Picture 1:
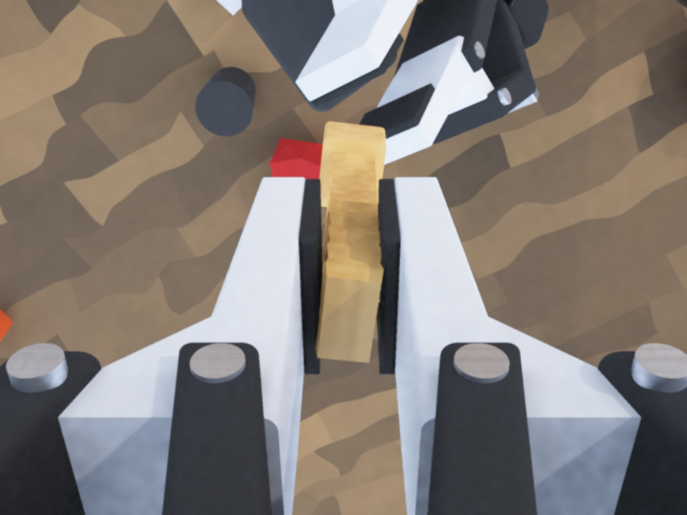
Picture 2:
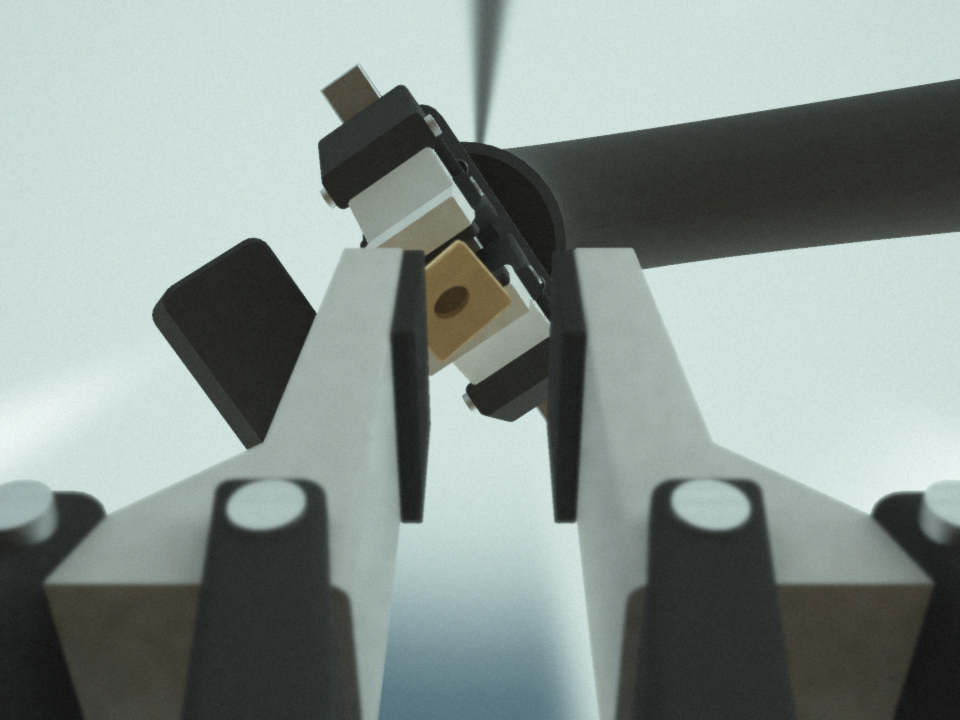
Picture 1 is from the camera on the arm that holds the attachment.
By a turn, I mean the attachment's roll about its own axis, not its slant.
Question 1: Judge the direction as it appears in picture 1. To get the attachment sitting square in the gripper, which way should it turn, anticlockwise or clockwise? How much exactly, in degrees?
Anticlockwise, 7°
